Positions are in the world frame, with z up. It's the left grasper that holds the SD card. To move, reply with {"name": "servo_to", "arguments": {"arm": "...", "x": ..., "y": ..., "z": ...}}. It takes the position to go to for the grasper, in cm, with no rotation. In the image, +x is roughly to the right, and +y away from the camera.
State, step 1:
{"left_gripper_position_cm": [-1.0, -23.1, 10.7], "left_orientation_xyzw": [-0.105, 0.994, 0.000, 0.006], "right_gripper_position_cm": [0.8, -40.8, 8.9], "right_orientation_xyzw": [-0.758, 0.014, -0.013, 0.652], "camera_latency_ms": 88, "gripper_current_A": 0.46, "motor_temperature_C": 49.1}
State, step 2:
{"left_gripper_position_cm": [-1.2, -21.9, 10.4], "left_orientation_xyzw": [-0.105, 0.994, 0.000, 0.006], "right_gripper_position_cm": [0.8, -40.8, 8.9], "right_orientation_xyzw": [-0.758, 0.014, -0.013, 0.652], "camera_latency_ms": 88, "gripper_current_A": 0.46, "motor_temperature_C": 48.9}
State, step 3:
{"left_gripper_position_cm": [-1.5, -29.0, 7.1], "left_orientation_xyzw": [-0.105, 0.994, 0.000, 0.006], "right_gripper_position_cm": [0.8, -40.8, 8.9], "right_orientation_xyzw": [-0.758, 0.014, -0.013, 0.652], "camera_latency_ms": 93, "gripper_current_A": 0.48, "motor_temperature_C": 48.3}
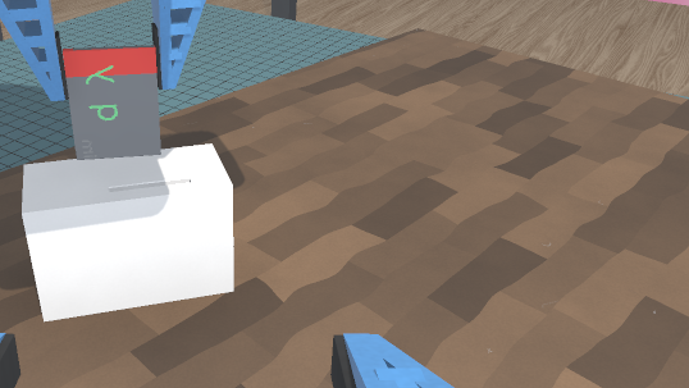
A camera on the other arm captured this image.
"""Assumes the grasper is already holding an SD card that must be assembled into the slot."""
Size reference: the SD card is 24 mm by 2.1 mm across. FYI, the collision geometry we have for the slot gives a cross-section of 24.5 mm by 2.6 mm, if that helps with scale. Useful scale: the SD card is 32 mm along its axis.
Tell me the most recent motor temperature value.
48.3 C
